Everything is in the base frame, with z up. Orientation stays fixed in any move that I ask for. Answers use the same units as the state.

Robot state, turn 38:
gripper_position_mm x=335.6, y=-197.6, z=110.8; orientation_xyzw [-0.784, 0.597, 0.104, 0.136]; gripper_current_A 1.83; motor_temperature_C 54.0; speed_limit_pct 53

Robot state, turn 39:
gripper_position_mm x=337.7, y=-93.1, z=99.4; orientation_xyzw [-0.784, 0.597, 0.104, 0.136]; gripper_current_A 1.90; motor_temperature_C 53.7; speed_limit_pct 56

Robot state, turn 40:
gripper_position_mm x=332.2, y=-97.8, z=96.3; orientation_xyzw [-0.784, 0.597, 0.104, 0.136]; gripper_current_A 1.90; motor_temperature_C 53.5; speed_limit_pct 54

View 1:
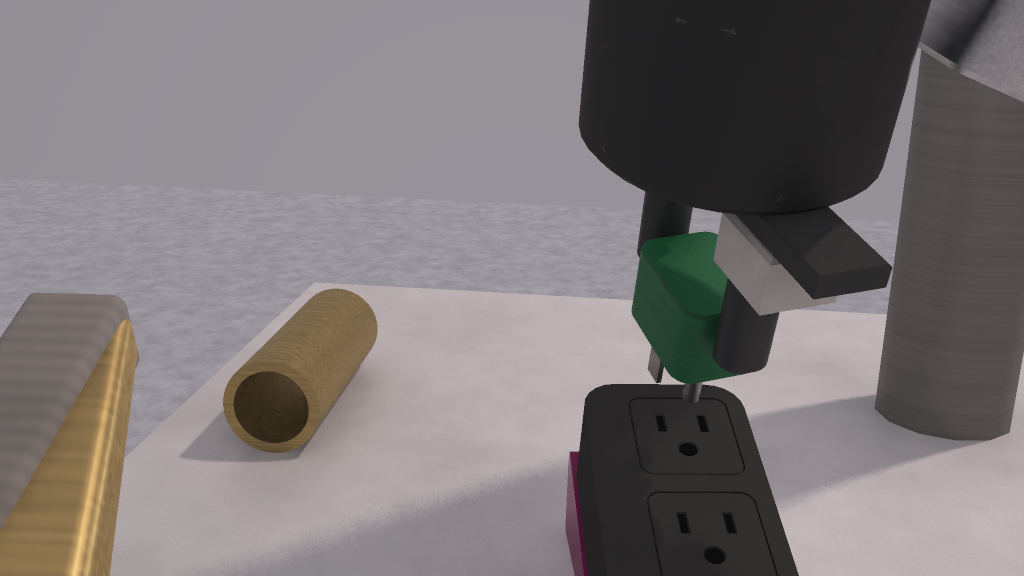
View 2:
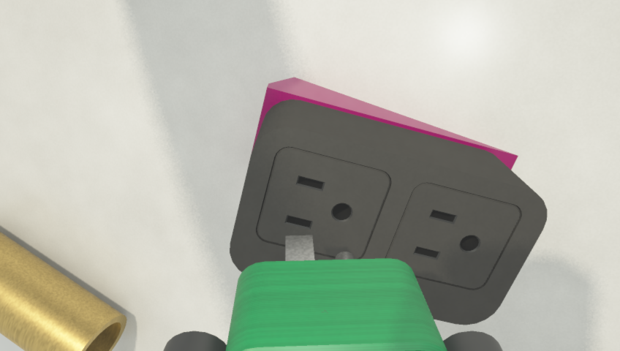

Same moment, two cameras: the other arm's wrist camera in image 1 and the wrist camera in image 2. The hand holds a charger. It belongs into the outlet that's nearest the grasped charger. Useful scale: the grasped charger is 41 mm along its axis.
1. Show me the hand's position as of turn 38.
x=335.6, y=-197.6, z=110.8
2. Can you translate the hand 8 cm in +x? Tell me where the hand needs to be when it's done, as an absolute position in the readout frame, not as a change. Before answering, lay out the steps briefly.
Now at x=332.2, y=-97.8, z=96.3
Move by x=80.0, y=0.0, z=0.0
x: 332.2 + 80.0 = 412.2
y: -97.8 + 0.0 = -97.8
z: 96.3 + 0.0 = 96.3
Final answer: x=412.2, y=-97.8, z=96.3
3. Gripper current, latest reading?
1.90 A
